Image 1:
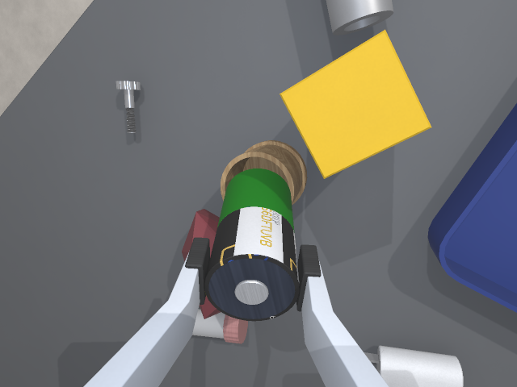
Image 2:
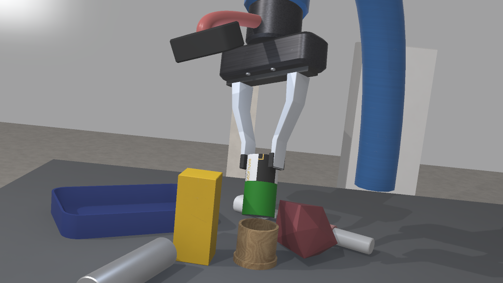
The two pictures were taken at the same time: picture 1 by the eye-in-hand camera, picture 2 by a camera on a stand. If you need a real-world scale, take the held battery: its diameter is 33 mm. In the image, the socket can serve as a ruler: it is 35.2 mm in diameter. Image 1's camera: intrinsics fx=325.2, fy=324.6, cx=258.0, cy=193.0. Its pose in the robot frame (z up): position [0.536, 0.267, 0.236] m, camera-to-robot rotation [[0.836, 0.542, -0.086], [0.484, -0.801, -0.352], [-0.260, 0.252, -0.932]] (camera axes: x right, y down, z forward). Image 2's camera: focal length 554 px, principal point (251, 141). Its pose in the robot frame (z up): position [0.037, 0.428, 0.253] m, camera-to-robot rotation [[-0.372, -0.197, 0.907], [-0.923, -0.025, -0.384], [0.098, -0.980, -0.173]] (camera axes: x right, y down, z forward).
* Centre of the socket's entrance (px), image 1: (256, 189)
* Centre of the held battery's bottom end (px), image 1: (258, 197)
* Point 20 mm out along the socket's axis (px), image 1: (244, 200)
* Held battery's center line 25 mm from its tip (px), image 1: (256, 227)
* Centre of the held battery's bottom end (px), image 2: (258, 216)
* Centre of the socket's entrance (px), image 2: (258, 224)
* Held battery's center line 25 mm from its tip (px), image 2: (260, 191)
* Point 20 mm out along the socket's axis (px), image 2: (260, 205)
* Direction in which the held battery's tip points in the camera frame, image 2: [-0.09, 0.98, -0.19]
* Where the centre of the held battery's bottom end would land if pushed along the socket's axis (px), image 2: (257, 223)
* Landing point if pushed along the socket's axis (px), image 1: (261, 193)
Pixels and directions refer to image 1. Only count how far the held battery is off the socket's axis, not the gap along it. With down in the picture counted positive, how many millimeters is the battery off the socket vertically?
1.7 mm
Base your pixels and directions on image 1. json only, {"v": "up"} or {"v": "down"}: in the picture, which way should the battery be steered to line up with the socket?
{"v": "up"}
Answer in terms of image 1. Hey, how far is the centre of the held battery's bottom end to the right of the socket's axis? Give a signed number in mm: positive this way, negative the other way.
3.1
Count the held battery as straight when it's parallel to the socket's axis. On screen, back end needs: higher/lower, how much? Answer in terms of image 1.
Higher, 16°
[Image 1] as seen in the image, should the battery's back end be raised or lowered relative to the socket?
it should be raised.
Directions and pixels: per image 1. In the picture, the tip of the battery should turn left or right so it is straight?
right
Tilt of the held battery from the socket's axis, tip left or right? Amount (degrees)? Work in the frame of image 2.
Right, 1 deg
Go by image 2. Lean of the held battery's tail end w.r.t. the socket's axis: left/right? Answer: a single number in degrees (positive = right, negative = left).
-1
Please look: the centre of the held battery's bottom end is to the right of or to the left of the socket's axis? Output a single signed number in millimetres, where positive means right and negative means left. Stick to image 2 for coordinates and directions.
-1.5
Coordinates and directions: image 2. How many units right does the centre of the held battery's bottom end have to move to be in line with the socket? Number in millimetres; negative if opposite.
1.5
